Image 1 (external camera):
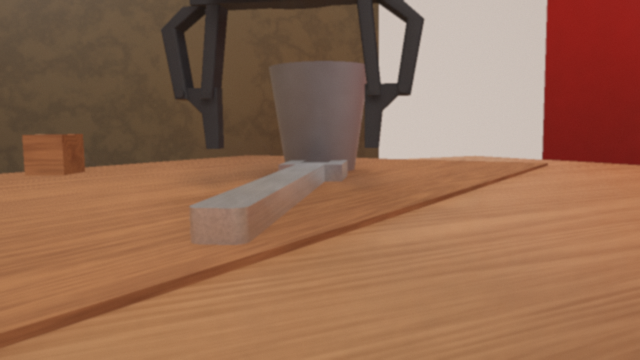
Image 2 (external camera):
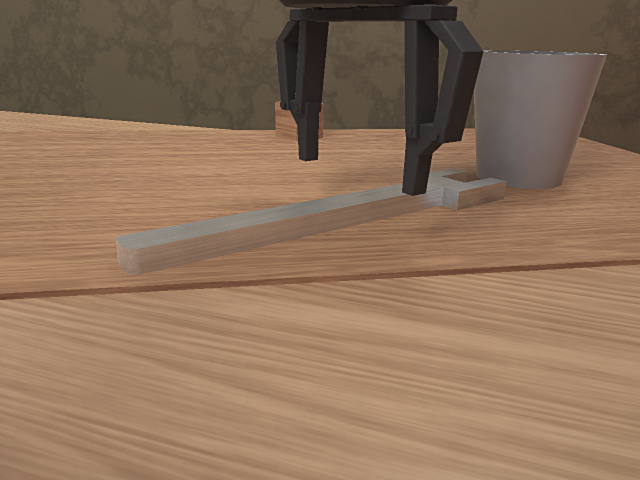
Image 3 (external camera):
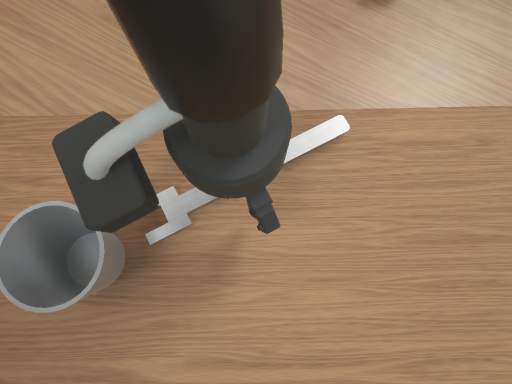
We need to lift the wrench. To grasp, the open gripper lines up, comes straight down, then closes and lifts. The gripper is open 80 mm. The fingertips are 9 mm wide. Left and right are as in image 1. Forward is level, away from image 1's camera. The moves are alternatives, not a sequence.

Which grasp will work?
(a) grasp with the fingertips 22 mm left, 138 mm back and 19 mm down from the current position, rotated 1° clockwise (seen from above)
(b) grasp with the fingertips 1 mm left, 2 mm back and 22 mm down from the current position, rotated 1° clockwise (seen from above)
(b)

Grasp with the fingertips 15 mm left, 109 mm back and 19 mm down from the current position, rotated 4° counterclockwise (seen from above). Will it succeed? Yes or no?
No

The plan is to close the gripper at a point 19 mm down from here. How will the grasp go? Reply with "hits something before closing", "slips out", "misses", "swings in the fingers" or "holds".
holds
